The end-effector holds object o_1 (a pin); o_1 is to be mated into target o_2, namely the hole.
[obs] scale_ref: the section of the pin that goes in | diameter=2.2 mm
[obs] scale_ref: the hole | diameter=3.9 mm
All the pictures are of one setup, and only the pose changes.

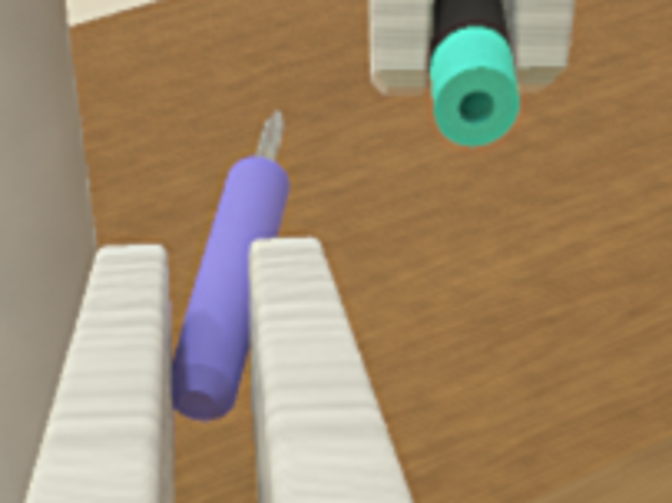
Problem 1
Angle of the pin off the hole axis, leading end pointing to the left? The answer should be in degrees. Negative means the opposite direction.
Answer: -7
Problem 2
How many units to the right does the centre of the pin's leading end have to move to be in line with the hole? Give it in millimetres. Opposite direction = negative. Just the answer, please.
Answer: +21.9
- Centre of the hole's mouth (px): [476, 107]
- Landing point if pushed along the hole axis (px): [279, 109]

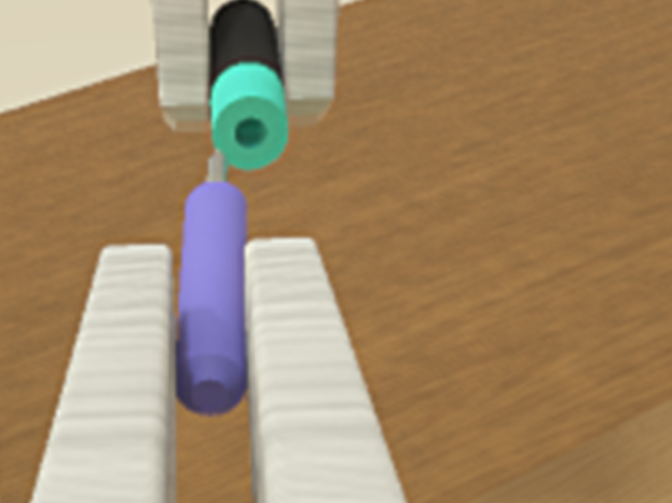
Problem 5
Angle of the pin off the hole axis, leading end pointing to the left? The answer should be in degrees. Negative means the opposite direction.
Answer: -2
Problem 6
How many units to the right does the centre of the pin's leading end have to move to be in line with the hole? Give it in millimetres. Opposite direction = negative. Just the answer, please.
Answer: +3.9
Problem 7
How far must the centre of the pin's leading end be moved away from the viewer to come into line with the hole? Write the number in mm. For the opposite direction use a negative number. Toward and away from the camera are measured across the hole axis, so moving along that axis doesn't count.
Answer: +3.1
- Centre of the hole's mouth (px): [250, 133]
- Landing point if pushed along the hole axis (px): [216, 112]

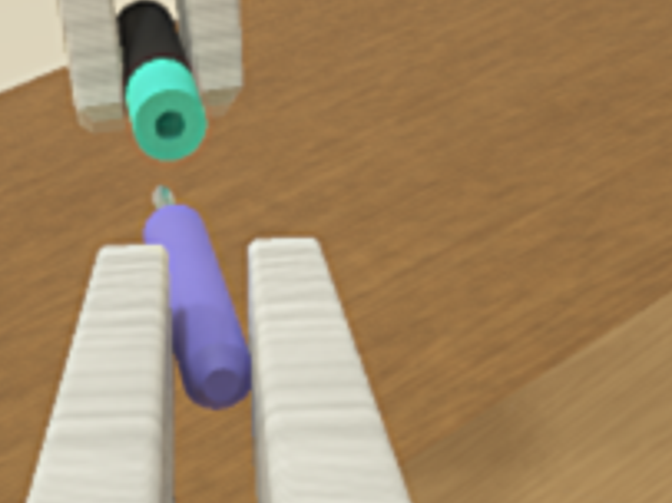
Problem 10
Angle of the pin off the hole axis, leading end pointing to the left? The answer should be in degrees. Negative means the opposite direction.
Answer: +1
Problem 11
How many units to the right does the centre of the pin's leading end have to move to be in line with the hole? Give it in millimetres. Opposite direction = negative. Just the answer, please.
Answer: +3.1
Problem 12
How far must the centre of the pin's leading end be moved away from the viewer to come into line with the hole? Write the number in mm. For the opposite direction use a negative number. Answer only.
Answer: +1.5
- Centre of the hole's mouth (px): [170, 125]
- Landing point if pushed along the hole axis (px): [143, 121]

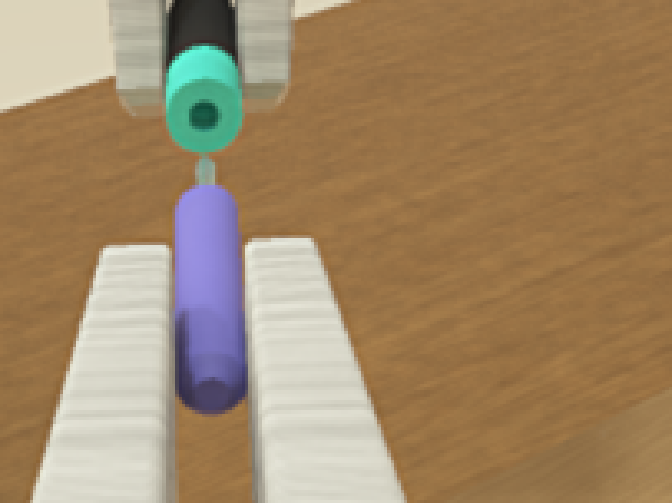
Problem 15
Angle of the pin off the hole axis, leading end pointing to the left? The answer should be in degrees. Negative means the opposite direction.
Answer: 0
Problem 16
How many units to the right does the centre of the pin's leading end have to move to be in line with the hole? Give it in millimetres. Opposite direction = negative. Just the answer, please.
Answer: 0.0
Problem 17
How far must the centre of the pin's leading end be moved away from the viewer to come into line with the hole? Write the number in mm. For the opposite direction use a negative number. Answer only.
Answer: 0.0
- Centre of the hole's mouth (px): [204, 116]
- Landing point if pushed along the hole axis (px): [204, 116]
